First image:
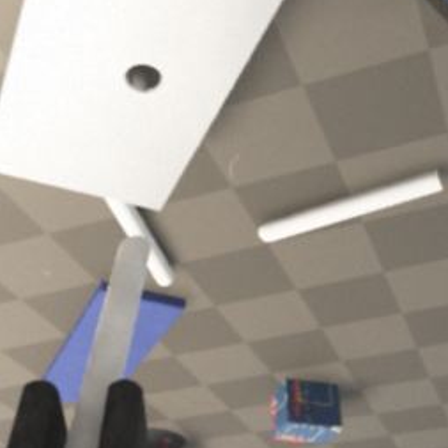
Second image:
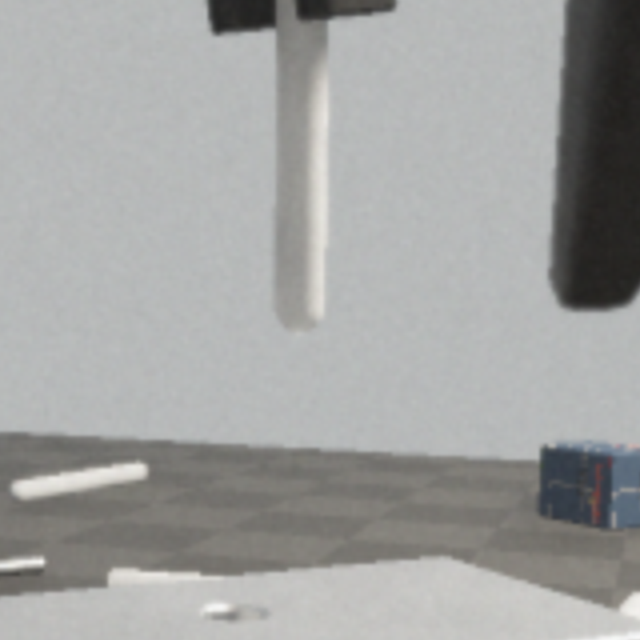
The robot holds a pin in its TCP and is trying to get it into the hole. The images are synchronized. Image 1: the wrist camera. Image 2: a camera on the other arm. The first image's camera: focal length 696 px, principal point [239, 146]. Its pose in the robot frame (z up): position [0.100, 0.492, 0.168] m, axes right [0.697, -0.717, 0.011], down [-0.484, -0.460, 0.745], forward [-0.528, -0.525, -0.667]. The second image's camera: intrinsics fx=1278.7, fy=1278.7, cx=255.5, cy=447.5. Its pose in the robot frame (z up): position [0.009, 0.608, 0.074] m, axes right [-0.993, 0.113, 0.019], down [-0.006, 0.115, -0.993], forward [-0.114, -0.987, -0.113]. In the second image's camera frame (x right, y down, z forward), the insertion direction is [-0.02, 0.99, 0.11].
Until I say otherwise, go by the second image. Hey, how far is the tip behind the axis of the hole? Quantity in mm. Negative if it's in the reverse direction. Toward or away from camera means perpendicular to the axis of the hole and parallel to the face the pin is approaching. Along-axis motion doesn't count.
12

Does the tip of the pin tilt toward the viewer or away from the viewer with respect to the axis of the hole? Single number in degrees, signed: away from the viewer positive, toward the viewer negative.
9.1

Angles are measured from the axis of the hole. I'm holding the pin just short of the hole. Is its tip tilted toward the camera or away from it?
Away from the camera.

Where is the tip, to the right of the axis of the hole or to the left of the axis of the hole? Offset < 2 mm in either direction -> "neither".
right

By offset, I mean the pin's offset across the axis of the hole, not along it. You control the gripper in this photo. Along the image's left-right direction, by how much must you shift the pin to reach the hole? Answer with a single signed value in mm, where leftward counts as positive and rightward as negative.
+9 mm
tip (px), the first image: [137, 238]
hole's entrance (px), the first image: [143, 78]
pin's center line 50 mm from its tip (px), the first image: [89, 431]
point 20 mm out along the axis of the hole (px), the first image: [137, 132]
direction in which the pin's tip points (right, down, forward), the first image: [0.08, -0.65, 0.76]
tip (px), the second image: [298, 332]
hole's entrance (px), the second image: [234, 612]
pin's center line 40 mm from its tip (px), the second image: [301, 66]
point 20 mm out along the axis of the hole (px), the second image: [236, 481]
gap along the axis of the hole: 42 mm
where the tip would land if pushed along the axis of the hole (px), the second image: [293, 595]
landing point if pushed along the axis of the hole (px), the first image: [150, 117]
